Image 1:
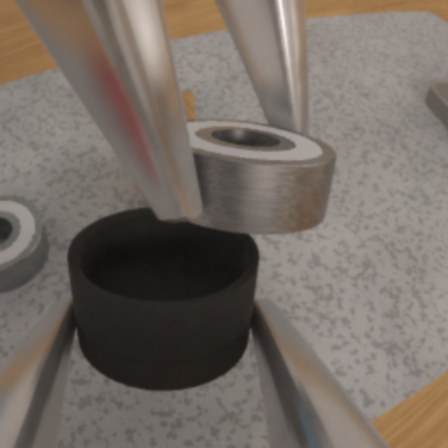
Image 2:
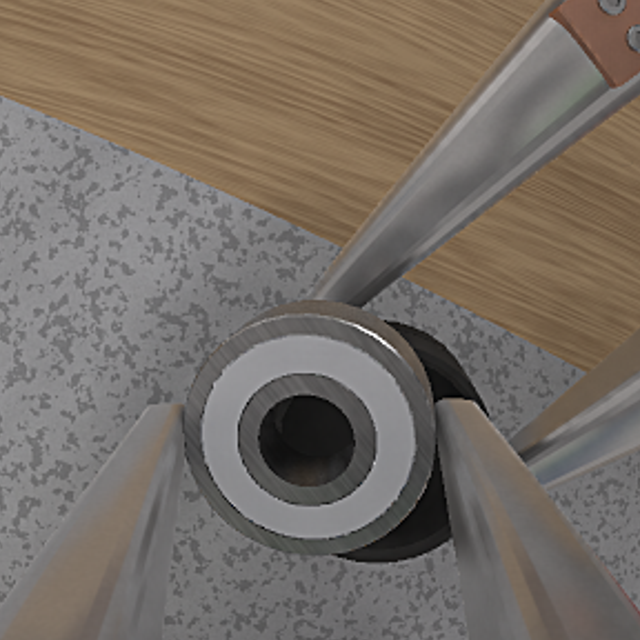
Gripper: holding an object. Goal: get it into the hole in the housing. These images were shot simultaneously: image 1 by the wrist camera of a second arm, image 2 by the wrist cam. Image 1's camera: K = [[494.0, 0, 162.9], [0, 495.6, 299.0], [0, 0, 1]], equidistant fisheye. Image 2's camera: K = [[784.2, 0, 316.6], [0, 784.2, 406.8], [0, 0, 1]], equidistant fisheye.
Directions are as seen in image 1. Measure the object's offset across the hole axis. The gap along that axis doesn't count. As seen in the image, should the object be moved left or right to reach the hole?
Left

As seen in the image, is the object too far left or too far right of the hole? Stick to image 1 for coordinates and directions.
Too far right

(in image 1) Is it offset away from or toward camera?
Away

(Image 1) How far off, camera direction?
2 mm too far from the camera.

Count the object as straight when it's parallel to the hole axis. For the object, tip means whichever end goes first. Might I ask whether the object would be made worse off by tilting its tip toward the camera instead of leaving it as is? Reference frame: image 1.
Yes

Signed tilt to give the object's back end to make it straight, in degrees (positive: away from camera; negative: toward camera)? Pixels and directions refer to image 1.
-4.3°

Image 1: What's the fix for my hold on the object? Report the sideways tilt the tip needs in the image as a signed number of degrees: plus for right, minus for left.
2.8°

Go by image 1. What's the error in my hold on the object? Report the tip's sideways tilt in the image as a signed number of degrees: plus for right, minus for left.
-2.8°
